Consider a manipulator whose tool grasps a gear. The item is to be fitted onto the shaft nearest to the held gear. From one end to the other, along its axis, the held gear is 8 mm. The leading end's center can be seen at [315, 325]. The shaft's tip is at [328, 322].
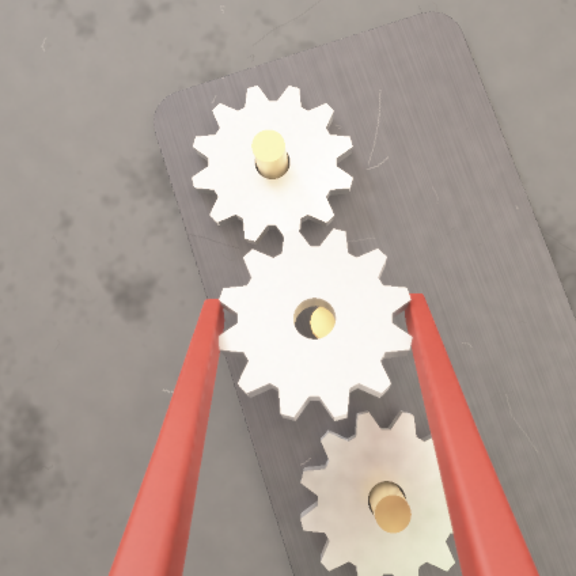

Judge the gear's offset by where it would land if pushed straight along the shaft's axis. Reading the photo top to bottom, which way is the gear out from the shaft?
Toward the bottom

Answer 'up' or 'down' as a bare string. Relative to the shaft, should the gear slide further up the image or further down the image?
up

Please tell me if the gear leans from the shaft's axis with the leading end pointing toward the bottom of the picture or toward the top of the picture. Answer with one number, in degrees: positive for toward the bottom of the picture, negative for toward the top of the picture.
11.9
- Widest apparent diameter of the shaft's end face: 35 px
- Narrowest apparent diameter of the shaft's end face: 35 px
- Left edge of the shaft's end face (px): [310, 322]
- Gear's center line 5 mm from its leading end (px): [314, 321]
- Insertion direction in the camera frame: [0.00, 0.16, 0.99]
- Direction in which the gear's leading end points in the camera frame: [0.02, 0.36, 0.93]
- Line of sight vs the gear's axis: 14.5°

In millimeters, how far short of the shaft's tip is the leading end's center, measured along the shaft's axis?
Hard to tell from nearly end-on: probably 0 to 14 mm. A side view would help.
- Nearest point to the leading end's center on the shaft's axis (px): [328, 321]
